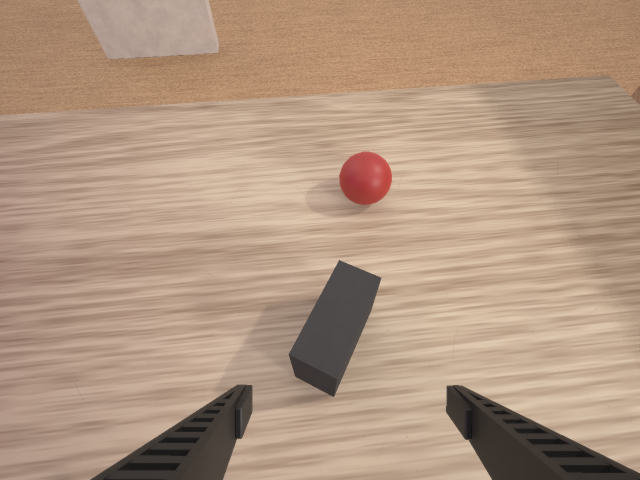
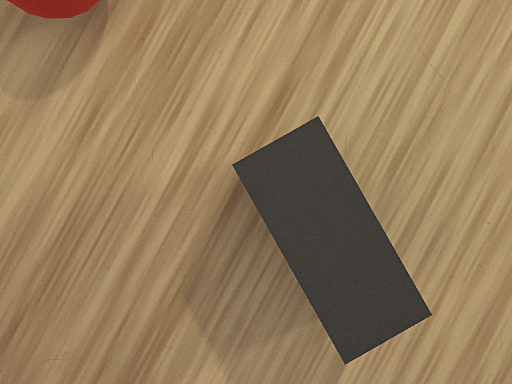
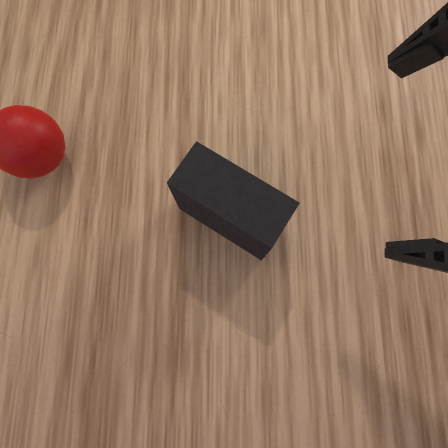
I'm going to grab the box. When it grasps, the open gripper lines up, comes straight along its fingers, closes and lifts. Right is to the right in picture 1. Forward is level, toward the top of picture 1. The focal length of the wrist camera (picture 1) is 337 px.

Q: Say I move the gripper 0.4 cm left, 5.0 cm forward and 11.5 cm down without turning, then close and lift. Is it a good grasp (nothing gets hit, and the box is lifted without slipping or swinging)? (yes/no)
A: yes
